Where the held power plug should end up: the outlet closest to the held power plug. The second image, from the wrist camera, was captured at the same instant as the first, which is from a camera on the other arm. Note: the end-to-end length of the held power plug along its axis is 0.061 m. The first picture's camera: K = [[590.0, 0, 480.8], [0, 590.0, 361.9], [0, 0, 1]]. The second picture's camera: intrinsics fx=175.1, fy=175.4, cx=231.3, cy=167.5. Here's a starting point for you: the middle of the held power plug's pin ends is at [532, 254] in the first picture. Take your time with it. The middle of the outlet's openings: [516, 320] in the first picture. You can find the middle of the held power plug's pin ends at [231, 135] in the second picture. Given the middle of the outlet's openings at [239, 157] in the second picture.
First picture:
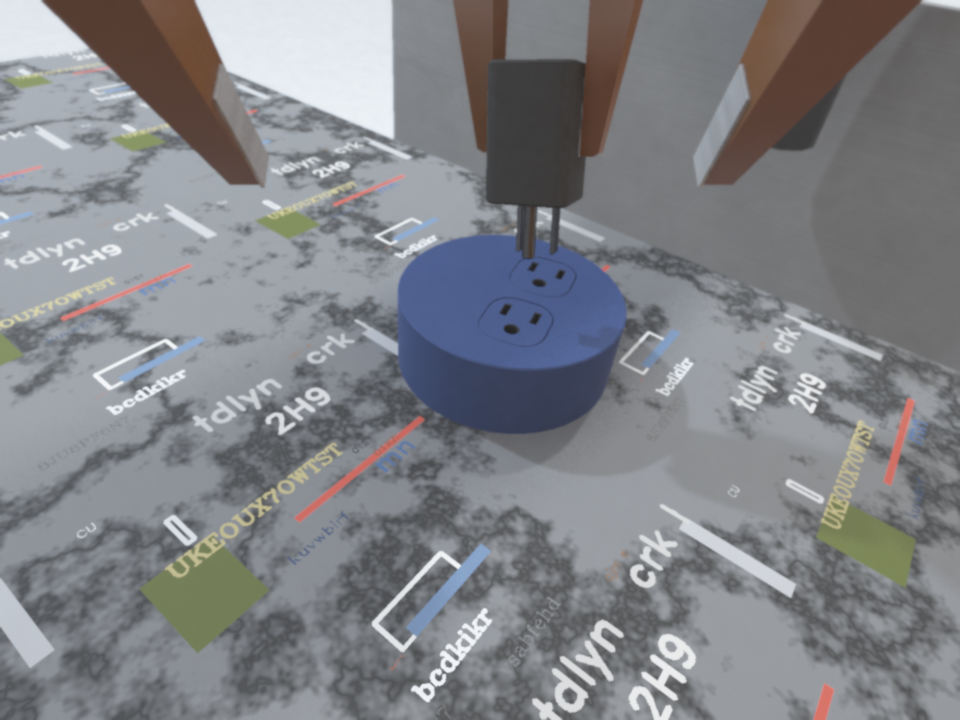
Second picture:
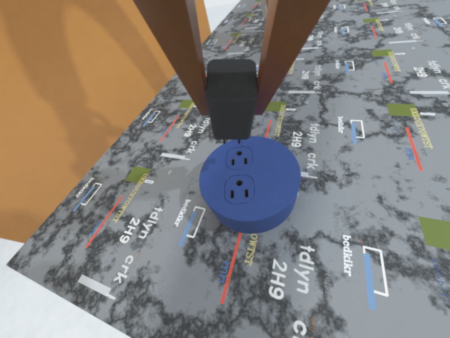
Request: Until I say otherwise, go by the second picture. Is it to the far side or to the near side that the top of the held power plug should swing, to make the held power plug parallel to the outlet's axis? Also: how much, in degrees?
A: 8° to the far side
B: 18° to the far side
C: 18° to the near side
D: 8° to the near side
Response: B

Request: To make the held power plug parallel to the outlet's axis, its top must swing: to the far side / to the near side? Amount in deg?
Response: Far side, 18°

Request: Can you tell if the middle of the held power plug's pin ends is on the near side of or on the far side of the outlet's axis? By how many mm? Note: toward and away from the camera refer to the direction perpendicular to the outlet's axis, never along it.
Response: Far side, 0.4 mm

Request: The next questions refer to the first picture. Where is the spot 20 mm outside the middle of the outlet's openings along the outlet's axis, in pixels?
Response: [523, 278]

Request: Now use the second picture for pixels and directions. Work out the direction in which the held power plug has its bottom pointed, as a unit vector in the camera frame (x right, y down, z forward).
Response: [0.00, 0.35, 0.94]

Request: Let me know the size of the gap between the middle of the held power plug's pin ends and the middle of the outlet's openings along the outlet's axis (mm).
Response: 30.8 mm

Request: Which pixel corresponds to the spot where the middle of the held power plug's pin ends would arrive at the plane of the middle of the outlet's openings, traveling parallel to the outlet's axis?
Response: [237, 157]

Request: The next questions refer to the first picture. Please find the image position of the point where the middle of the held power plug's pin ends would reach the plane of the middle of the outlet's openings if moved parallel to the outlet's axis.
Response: [521, 322]
